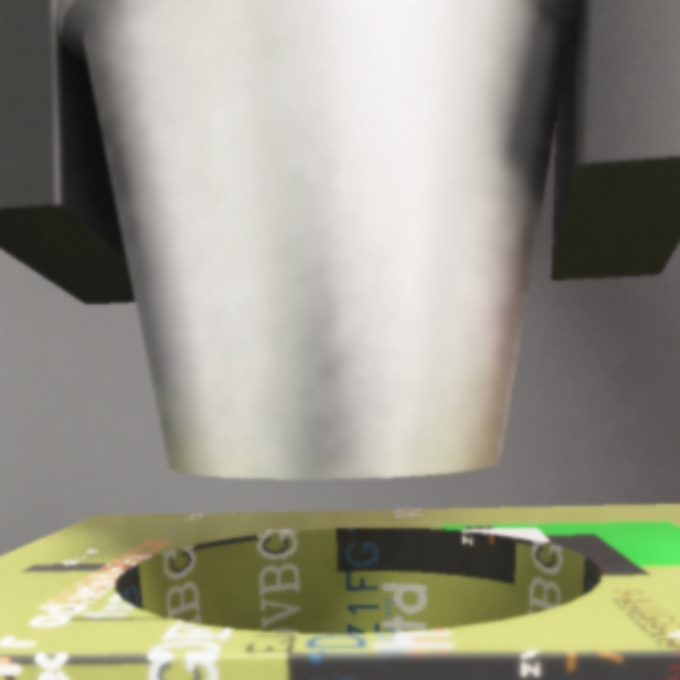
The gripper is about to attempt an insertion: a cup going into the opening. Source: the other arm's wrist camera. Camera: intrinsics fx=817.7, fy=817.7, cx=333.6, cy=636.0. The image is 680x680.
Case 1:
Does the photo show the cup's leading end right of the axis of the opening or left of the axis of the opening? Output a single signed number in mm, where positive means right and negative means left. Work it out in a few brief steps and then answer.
Leading end at [334, 461], opening at [355, 566]
Gap along the axis ≈ 8.7 mm
Pushed straight in, it lands at [337, 565]
Its miss has a component of 18.8 px left
Scale that way ≈ 11.73 px/mm
Offset = 18.8 / 11.73 = 1.6 mm
Answer: -1.6
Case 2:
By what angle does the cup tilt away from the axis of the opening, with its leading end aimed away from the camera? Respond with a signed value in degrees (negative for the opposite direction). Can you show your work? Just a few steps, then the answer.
If it were straight, the cup would be seen about 85° from end-on
It's seen about 85° from end-on
Its rear end leans 85 - 85 = 0°
Answer: 0
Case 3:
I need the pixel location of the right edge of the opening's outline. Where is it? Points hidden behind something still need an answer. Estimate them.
[591, 560]
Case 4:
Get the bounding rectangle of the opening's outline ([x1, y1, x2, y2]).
[114, 527, 600, 634]
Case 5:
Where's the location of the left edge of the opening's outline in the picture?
[122, 572]
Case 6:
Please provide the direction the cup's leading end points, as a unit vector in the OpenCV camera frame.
[0.02, 0.96, 0.29]
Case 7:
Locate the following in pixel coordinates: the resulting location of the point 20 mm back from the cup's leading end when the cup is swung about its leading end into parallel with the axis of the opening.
[326, 191]
